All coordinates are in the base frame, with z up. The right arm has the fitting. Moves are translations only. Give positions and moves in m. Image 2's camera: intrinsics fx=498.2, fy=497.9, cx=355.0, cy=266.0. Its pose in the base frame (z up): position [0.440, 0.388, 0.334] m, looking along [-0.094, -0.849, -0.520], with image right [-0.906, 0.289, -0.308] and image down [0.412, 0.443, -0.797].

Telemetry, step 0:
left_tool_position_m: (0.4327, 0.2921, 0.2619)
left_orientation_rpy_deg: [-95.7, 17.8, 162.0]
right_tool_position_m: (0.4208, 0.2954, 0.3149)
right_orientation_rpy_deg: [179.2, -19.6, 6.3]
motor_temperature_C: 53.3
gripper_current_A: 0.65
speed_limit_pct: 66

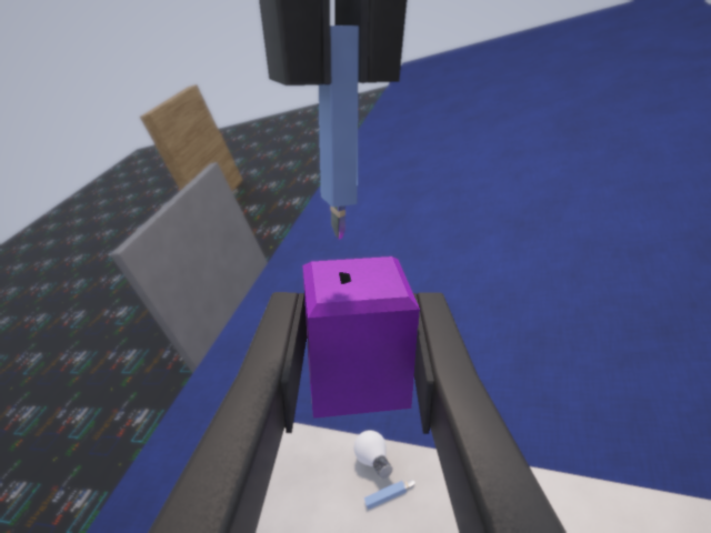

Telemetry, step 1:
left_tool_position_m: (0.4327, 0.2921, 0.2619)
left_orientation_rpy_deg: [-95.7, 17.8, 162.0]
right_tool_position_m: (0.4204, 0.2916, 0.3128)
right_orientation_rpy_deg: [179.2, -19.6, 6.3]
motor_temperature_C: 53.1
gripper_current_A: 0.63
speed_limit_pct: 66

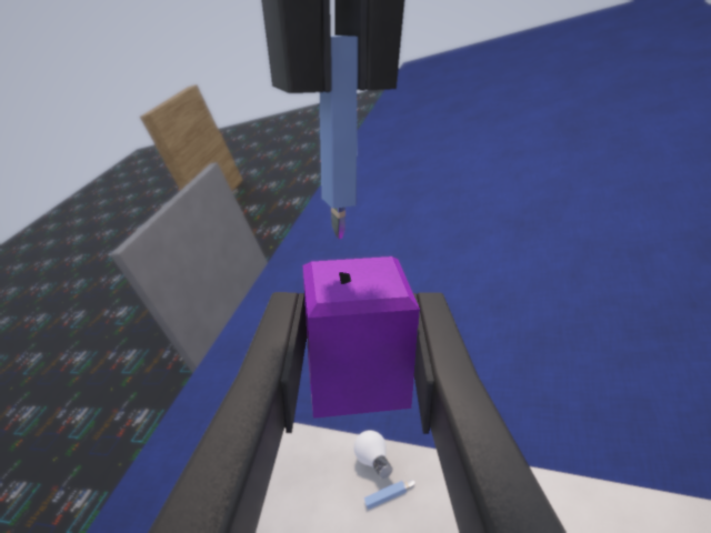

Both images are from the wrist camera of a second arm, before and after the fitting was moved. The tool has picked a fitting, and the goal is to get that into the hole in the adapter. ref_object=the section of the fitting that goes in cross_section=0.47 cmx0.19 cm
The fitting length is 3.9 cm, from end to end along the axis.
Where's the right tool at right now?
(0.4204, 0.2916, 0.3128)

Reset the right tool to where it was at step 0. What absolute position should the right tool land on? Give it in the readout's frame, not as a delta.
(0.4208, 0.2954, 0.3149)
